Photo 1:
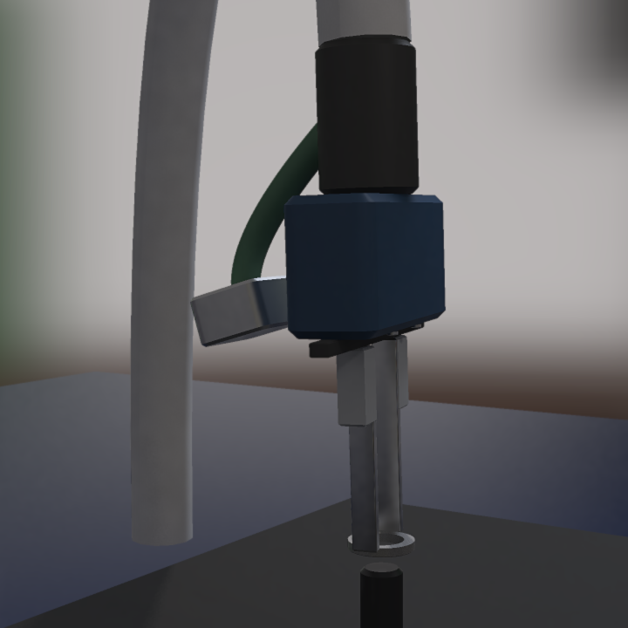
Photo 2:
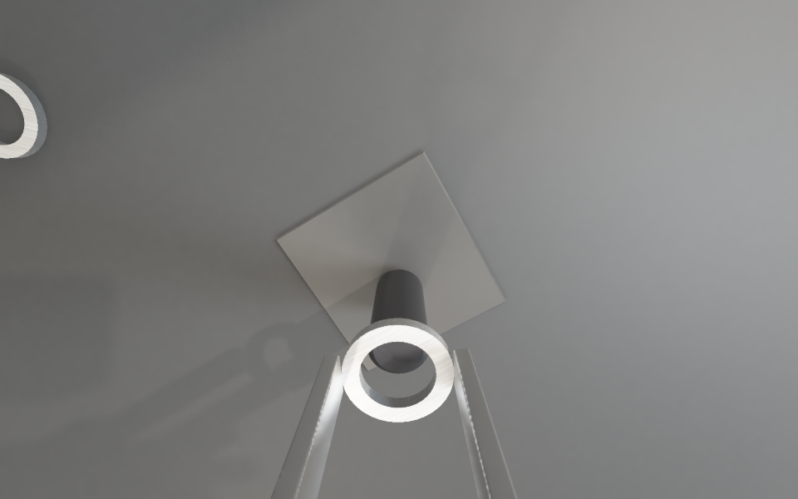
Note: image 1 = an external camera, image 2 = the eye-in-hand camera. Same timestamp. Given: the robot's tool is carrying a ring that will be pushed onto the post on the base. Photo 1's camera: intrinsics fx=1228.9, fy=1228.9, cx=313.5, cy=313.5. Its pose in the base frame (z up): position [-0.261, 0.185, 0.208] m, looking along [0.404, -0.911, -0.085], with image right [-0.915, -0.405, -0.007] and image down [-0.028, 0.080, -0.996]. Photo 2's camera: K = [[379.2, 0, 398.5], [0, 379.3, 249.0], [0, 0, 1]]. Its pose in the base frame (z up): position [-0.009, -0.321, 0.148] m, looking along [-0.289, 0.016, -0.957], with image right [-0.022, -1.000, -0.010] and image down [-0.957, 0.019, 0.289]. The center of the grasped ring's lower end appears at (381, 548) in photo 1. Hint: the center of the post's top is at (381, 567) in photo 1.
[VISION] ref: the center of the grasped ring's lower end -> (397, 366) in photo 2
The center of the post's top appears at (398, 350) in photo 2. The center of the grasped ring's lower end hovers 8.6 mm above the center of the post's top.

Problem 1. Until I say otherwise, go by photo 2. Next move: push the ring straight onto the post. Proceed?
Yes. It's lined up and straight, so guide it straight on.
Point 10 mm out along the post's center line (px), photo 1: (381, 545)
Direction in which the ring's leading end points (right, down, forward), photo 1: [0.00, 1.00, 0.08]
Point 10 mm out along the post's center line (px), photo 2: (397, 370)
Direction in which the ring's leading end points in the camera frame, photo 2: [0.01, -0.29, 0.96]
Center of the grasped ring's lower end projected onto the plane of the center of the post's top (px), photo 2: (398, 349)
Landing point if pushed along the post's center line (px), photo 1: (381, 567)

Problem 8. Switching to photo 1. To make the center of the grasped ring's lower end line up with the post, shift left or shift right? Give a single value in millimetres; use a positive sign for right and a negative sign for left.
+0.1
